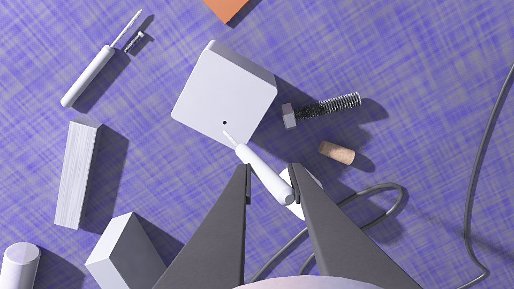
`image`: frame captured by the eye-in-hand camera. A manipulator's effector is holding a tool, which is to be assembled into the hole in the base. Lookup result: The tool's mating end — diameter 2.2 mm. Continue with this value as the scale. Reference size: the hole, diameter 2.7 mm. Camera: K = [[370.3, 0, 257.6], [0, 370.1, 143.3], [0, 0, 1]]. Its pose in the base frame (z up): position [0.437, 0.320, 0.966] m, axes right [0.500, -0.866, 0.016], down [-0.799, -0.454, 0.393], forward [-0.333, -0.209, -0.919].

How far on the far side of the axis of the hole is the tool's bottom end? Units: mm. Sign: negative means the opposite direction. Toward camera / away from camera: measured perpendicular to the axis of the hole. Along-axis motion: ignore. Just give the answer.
-1.0
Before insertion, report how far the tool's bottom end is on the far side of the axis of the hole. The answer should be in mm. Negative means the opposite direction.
-1.0
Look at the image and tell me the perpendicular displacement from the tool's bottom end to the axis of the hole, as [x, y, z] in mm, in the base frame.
[-0.9, -0.5, 0.0]
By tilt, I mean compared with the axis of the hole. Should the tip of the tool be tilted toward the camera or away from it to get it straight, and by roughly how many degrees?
Toward the camera, 8°
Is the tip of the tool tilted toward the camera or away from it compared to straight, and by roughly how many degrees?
Away from the camera, 8°
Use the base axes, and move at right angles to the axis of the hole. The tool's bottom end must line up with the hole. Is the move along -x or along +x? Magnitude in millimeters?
0.9 mm -x
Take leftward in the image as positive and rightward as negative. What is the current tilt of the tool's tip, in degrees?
19°
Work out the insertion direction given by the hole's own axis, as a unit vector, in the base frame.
[0.00, 0.00, -1.00]
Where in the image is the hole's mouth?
x=224, y=122
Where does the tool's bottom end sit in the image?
x=223, y=130
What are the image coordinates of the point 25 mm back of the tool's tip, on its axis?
x=234, y=142
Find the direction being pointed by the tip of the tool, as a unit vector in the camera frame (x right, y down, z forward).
[-0.36, -0.32, 0.88]
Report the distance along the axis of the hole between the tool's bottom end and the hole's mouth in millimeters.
16.7 mm
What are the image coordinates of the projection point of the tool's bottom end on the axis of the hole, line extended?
x=223, y=131
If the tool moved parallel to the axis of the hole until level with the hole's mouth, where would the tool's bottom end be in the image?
x=224, y=121
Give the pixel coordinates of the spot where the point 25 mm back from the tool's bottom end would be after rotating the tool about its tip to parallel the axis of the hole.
x=219, y=145
